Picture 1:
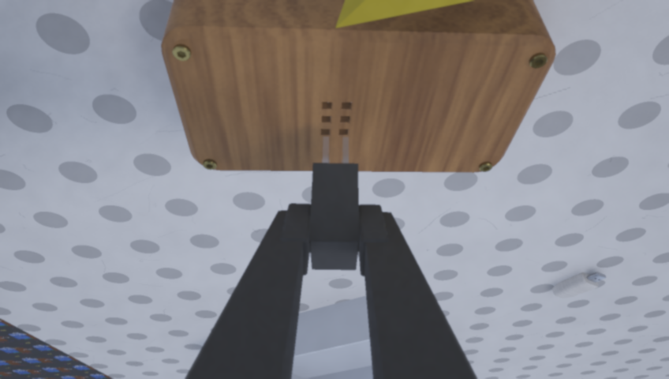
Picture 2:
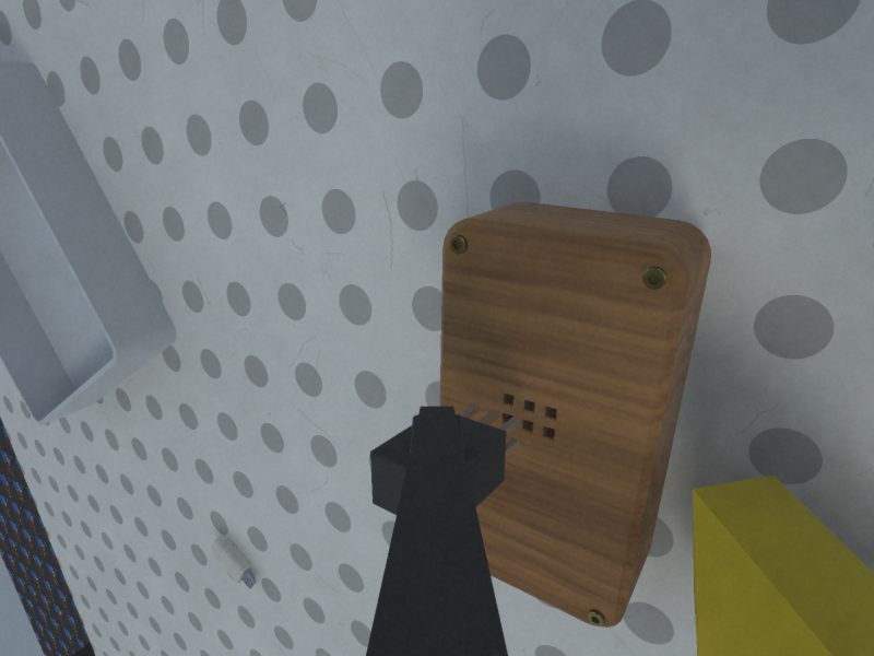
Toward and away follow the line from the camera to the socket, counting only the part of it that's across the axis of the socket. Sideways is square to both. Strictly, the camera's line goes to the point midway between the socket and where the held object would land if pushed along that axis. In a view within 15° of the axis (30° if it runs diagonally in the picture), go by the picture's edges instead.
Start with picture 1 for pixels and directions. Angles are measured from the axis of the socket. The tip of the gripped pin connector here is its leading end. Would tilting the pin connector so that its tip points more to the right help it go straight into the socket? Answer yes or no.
no

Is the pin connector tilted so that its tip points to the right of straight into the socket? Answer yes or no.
yes

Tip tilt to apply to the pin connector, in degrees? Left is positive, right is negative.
+2.7°

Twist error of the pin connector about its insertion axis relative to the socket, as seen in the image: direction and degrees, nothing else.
counterclockwise 2.7°

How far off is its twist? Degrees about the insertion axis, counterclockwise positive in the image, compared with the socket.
+2.7

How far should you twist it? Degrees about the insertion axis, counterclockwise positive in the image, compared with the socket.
-2.7

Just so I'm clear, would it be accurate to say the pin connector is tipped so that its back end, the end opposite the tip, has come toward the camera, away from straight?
No

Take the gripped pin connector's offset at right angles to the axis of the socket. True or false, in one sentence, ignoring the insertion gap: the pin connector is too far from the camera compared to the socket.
True, it is too far from the camera.

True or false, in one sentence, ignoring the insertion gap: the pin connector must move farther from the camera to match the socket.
False, it must not move farther from the camera.

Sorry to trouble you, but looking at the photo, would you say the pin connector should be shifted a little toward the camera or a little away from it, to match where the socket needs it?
toward
